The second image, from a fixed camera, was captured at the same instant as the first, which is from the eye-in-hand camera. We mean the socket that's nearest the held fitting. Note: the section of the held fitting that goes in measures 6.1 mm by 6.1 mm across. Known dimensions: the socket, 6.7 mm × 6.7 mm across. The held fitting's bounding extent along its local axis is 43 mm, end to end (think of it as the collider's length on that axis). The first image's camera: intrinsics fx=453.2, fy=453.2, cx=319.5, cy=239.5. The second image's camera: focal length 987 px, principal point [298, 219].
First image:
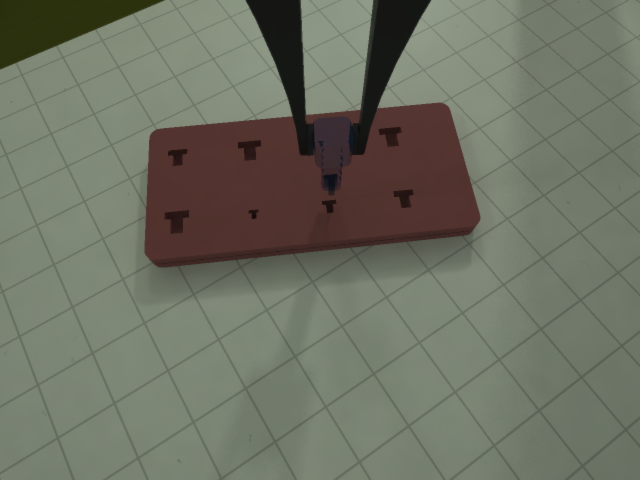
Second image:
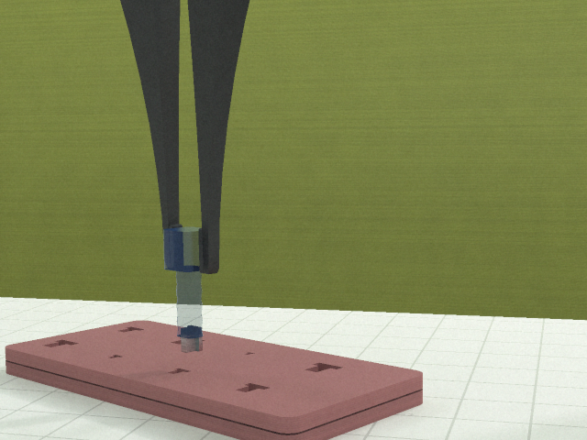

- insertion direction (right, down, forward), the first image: [0.00, 0.40, 0.92]
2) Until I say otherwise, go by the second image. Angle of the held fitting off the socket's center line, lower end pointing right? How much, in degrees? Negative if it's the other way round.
0
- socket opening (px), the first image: [329, 206]
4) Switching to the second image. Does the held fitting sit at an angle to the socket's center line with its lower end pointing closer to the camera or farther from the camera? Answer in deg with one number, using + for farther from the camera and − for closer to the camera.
0
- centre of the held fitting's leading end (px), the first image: [330, 189]
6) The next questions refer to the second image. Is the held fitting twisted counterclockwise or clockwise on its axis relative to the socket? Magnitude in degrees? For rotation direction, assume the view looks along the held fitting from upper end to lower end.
1 deg clockwise
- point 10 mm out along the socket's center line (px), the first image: [330, 196]
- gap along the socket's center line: 6.5 mm
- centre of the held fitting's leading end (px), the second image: [190, 351]
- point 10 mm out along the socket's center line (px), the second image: [177, 343]
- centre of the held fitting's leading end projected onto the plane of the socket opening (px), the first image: [330, 196]
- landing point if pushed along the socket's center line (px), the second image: [190, 369]
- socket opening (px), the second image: [177, 371]
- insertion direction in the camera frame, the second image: [0.01, 1.00, 0.09]
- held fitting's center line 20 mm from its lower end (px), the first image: [331, 165]
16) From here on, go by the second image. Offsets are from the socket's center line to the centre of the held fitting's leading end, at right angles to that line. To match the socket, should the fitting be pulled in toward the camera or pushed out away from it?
Pulled in
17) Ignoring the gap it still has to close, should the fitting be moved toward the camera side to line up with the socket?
Yes
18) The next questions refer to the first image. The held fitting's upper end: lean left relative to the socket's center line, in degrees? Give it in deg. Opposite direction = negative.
0
